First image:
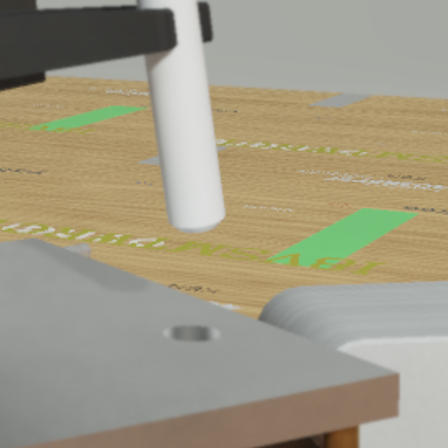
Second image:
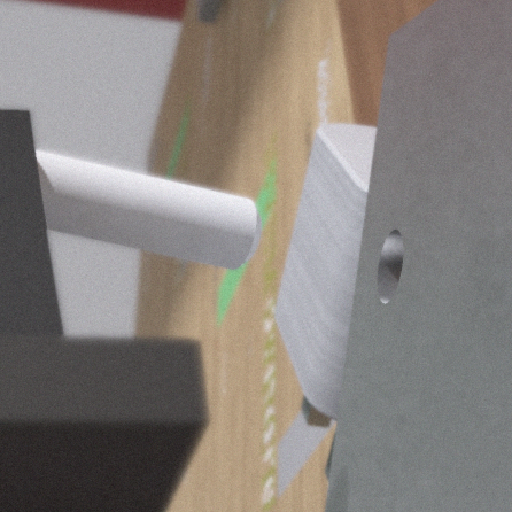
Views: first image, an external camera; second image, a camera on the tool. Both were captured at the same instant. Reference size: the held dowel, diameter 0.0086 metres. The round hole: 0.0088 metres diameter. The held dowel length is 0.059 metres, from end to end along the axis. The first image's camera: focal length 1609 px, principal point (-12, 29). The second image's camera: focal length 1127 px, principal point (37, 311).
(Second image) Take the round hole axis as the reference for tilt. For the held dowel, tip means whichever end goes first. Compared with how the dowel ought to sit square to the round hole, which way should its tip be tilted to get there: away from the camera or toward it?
Toward it
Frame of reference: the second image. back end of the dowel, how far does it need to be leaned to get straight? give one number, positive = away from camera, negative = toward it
+12°
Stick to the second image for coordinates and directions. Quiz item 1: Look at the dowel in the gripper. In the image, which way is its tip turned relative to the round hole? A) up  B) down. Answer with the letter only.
B
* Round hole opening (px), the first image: (192, 333)
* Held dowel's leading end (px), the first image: (197, 225)
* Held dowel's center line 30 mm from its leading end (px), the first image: (170, 33)
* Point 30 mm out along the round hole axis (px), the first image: (192, 137)
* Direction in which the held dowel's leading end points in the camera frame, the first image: [0.16, 0.96, 0.24]
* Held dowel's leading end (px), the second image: (250, 236)
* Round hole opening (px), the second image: (389, 266)
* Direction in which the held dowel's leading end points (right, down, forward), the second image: [0.96, 0.19, 0.22]
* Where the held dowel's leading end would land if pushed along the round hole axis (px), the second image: (391, 255)
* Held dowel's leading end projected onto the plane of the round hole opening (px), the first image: (197, 335)
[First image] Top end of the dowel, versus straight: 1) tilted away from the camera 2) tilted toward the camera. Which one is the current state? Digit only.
2
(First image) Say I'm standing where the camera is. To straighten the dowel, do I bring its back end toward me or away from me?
Away
